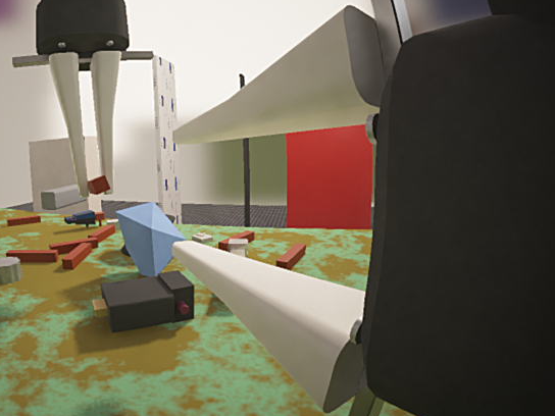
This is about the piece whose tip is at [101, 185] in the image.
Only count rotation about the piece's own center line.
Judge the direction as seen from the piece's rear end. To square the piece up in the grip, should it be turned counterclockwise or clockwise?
counterclockwise
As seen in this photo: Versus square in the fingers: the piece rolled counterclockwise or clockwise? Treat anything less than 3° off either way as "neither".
counterclockwise
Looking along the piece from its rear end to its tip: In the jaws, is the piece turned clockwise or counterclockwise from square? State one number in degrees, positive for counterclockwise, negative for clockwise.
-17
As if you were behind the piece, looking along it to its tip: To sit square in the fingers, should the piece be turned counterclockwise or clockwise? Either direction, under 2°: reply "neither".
counterclockwise
